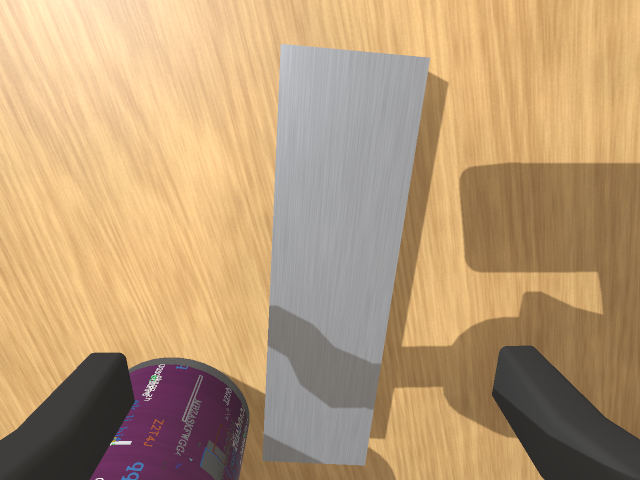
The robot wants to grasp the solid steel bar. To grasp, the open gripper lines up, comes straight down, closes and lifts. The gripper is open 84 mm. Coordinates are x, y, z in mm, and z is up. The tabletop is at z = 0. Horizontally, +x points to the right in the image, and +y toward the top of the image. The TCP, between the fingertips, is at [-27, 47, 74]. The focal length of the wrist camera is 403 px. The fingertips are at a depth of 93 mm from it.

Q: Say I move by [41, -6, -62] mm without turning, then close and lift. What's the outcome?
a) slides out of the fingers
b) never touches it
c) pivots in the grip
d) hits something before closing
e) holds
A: d

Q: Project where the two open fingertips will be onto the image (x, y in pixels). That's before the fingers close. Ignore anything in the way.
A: [310, 281] and [528, 278]

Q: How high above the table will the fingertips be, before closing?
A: 12 mm

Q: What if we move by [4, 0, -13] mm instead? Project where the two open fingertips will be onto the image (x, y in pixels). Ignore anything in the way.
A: [166, 345] and [487, 340]

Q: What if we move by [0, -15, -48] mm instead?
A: [195, 323] and [430, 320]
